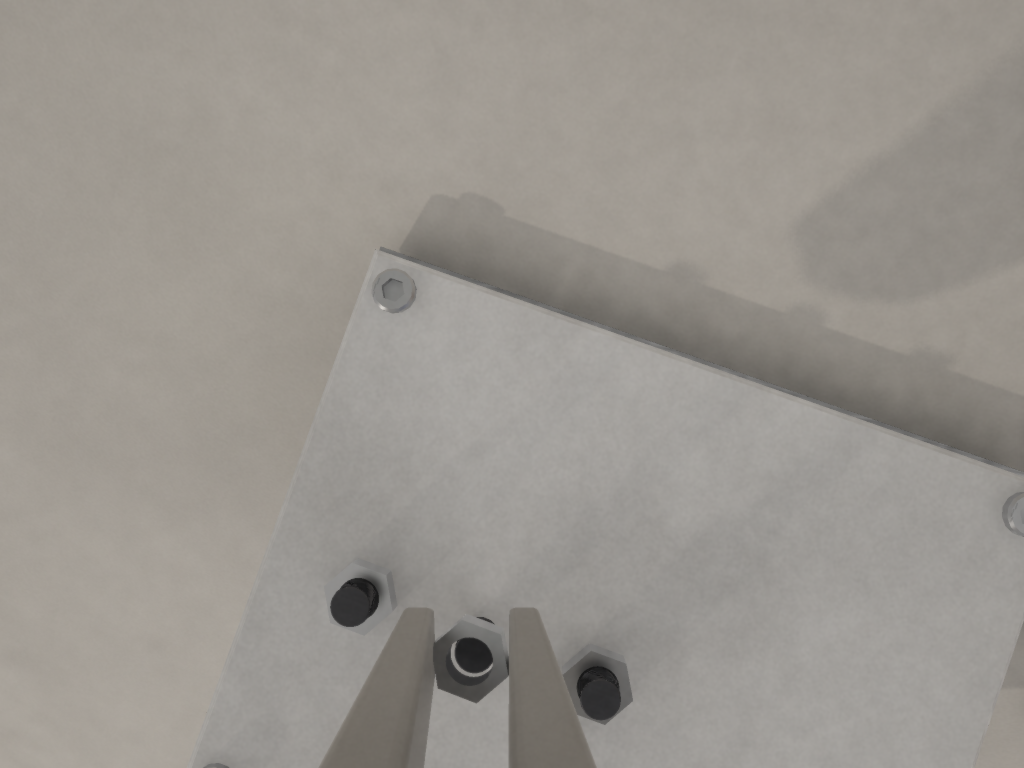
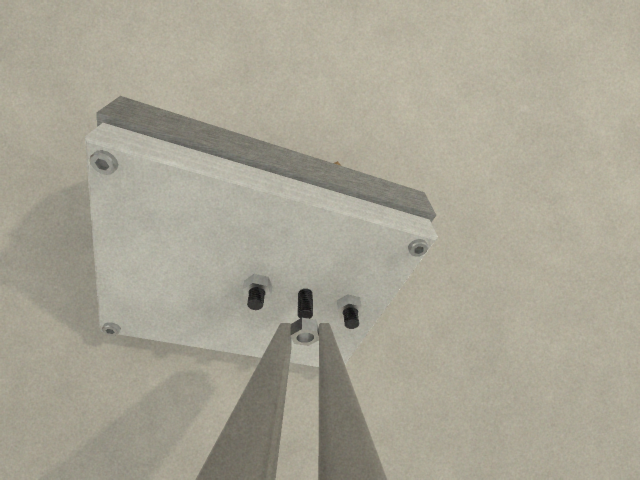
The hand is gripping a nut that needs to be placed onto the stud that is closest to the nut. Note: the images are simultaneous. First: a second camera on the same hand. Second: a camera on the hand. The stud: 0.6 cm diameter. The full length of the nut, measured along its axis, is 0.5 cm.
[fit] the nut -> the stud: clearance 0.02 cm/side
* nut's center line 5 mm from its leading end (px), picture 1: (469, 661)
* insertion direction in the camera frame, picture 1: [0.03, 0.04, 1.00]
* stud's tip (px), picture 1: (474, 653)
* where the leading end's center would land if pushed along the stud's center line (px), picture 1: (475, 646)
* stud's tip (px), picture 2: (305, 315)
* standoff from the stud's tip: 3.9 mm
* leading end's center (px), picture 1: (473, 653)
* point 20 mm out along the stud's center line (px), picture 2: (305, 364)
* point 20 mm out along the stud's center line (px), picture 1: (462, 694)
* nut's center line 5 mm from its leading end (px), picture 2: (305, 337)
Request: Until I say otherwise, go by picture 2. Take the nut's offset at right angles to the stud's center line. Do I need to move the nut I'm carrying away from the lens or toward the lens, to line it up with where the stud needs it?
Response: I need to move it toward the lens.
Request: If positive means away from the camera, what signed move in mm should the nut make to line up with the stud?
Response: -1.0 mm
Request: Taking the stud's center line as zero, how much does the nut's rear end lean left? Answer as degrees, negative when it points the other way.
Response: -2
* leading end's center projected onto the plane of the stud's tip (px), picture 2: (304, 317)
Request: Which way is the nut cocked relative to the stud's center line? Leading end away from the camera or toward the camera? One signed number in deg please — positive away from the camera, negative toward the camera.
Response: -2
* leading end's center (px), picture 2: (304, 325)
